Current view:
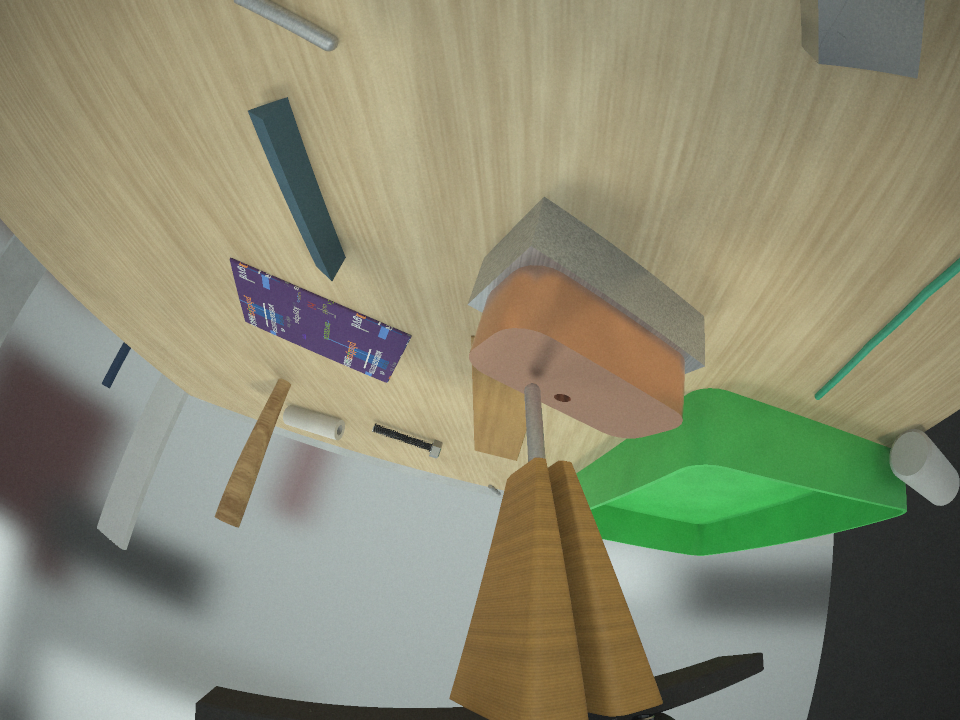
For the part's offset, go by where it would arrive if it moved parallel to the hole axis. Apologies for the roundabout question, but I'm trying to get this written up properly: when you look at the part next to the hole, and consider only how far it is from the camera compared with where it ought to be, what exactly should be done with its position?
Move it farther from the camera
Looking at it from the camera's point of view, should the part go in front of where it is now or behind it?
behind
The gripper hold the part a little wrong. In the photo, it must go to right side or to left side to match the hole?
Right side
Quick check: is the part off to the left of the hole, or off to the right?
It's off to the left.
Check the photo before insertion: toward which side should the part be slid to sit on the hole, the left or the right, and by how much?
The right, 9.0 mm
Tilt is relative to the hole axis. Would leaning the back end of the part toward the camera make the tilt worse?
Yes
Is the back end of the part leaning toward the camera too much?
Yes
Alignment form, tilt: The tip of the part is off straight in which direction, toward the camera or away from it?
The tip is off straight by 5.1° away from the camera.
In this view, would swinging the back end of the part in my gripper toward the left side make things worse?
No
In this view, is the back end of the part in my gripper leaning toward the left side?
No
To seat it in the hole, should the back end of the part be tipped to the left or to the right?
left
